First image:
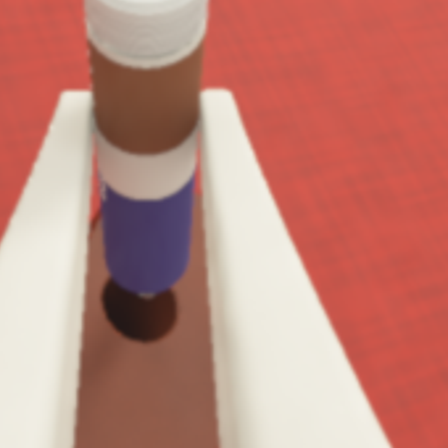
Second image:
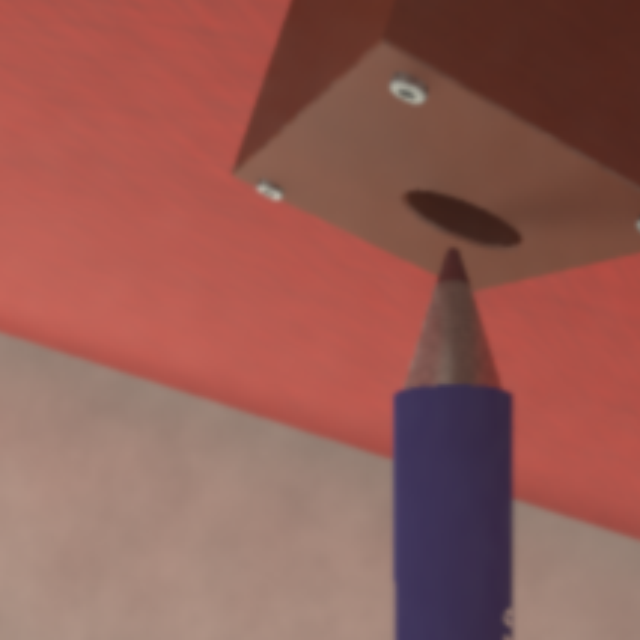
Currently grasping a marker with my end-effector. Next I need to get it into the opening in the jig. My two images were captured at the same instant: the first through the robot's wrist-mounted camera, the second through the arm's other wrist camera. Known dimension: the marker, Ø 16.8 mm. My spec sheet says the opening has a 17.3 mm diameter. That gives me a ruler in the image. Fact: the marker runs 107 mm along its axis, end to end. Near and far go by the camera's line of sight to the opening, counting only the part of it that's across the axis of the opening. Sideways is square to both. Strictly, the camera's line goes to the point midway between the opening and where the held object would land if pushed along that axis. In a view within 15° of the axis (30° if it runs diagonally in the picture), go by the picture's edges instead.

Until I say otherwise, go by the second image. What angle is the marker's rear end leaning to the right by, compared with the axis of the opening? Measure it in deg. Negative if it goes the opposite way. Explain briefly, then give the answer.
Leading end at (452,249)
50 mm back along its center line: (453,609)
If it were straight, that would be at (331,588)
The difference has a component of 121.1 px to the right
At about 7.11 px/mm, that's 121.1 / 7.11 = 17.0 mm
Its rear end leans asin(17.0 / 50) = 20° that way, so its leading end points to the left
So: 20

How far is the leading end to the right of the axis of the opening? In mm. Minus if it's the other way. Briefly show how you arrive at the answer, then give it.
Leading end at (452,249), opening at (462,221)
Gap along the axis ≈ 4.0 mm
Pushed straight in, it lands at (462,221)
Its miss has a component of 0.0 px to the left
Scale that way ≈ 7.26 px/mm
Offset = 0.0 / 7.26 = 0.0 mm
So: 0.0

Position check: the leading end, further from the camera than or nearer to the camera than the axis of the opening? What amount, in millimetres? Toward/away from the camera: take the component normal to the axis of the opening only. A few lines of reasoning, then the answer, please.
The second image: leading end at (452,249), opening at (462,221)
The first image: leading end at (147,295), opening at (140,302)
Let g be the gap along the axis, d the offset away from the second image's camera, and s the offset to the right in the second image
s ≈ 0.0 mm
In the second image it looks 3.9 mm out along the axis: 0.96 g + 0.28 d = 3.9
In the first image it looks 2.0 mm out along the axis: 0.51 g + 0.73 d - 0.45 s = 2.0
Solving: g = 4.1 mm, d = -0.1 mm
So: Nearer, 0.1 mm

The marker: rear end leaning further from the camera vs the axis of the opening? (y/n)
No

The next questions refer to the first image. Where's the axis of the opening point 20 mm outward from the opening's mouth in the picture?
(174,263)

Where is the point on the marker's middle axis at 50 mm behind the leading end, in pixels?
(146,178)

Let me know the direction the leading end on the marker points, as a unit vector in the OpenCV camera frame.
[0.00, 0.61, 0.79]

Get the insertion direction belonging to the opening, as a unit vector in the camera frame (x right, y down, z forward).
[-0.34, 0.59, 0.73]

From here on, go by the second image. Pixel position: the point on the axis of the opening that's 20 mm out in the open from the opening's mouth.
(413,358)

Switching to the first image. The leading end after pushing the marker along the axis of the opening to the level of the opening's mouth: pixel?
(140,302)

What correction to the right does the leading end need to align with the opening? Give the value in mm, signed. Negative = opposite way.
0.0
